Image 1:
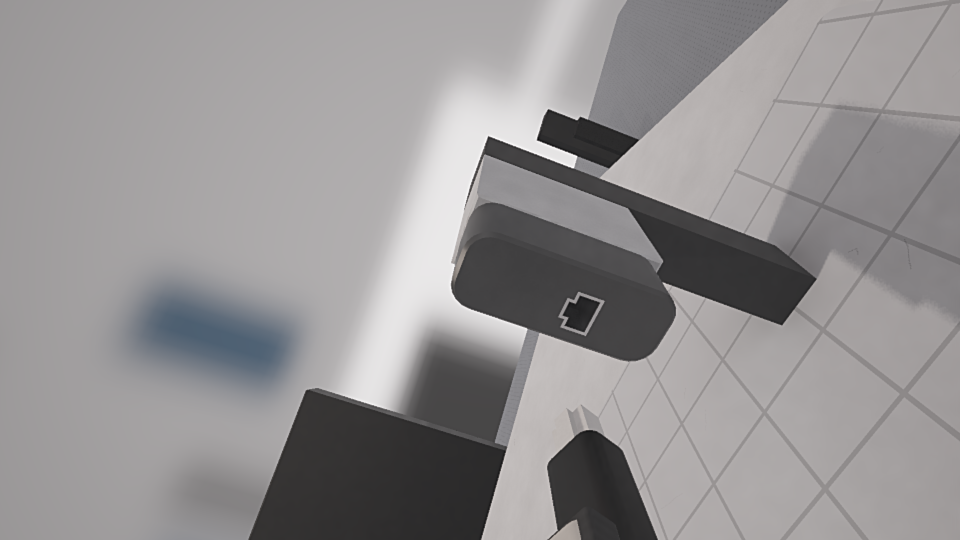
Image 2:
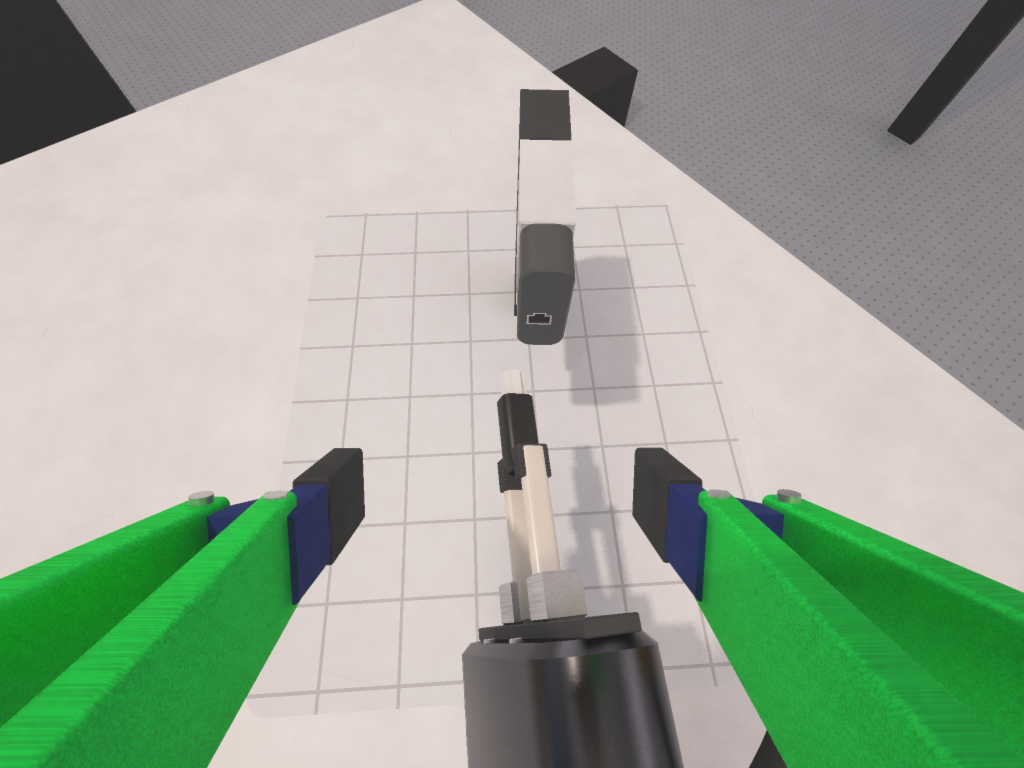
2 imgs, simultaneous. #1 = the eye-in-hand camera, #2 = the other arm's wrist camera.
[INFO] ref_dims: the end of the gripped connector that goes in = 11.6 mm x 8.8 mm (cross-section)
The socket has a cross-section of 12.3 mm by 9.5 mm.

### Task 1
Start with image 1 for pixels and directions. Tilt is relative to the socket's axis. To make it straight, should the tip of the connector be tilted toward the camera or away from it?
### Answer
The tip should be tilted 6° toward the camera.

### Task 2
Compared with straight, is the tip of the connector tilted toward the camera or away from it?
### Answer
The tip is tilted 6° away from the camera.

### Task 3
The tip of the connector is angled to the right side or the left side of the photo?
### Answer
It is angled to the left side.

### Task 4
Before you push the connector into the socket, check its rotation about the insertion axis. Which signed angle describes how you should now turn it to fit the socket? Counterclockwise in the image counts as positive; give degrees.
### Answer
+19°

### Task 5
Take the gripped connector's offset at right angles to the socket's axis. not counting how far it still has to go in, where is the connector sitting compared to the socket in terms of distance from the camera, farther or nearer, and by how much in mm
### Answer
farther, 13 mm

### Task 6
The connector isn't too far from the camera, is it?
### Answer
Yes, it is.

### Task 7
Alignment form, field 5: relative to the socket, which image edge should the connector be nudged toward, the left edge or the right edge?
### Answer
Right edge

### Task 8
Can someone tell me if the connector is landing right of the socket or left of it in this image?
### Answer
It's landing left of it.
